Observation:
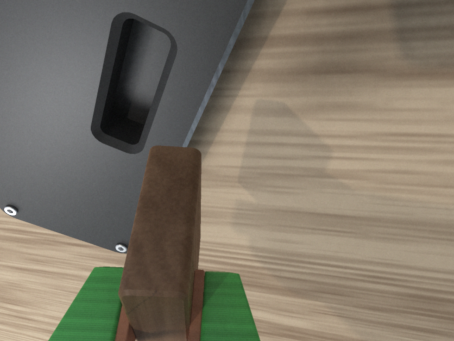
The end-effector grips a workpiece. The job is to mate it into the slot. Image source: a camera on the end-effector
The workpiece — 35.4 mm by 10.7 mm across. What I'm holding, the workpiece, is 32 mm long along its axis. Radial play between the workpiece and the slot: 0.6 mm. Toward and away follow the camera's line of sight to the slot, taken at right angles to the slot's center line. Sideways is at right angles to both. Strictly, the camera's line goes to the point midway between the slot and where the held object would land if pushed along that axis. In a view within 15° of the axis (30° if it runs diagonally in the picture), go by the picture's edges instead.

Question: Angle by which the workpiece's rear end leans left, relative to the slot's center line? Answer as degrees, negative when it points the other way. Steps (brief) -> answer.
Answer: Leading end at (178, 198)
30 mm back along its center line: (162, 322)
If it were straight, that would be at (144, 314)
The difference has a component of 21.5 px right
At about 5.32 px/mm, that's 21.5 / 5.32 = 4.0 mm
Its rear end leans asin(4.0 / 30) = 8° that way, so its leading end points left
So: -8

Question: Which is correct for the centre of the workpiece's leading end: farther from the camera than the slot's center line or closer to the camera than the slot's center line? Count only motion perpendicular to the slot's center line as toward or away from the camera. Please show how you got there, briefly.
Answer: Leading end at (178, 198), slot at (129, 93)
Gap along the axis ≈ 23.0 mm
Pushed straight in, it lands at (196, 141)
Its miss has a component of 14.6 px farther from the camera
Scale that way ≈ 2.95 px/mm
Offset = 14.6 / 2.95 = 4.9 mm
So: Farther

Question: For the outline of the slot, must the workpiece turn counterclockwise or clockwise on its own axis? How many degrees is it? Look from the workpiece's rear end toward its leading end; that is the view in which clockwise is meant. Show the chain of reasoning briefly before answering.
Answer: Across its leading end, its midline runs from (159, 197) to (198, 199)
Matched to the slot, that would run from (160, 193) to (197, 203)
So it's rolled about 20° counterclockwise
So: Clockwise, 20°

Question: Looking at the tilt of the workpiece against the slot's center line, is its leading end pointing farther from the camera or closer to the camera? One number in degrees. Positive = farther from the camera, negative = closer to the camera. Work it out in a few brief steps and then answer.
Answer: Leading end at (178, 198)
30 mm back along its center line: (162, 322)
If it were straight, that would be at (144, 314)
The difference has a component of 4.1 px farther from the camera
At about 2.6 px/mm, that's 4.1 / 2.6 = 1.6 mm
Its rear end leans asin(1.6 / 30) = 3° that way, so its leading end points closer to the camera
So: -3
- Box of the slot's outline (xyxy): [98, 22, 168, 148]
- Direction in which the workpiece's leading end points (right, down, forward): [0.01, -0.78, 0.63]
